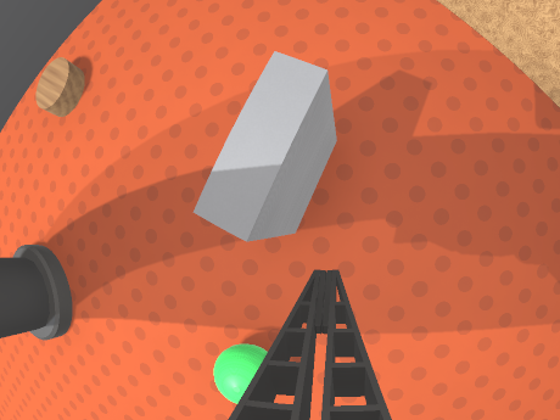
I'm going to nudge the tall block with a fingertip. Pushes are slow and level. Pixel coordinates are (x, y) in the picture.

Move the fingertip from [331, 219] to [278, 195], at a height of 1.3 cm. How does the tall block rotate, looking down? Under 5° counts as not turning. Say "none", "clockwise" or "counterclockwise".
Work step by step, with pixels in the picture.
In the picture, it goes mostly left.
The center of mass is at [286, 165]. Projected to the push's height, it's at [297, 176].
The push's line passes below the center of mass.
Pushing left, below the center of mass, turns it clockwise.
Answer: clockwise
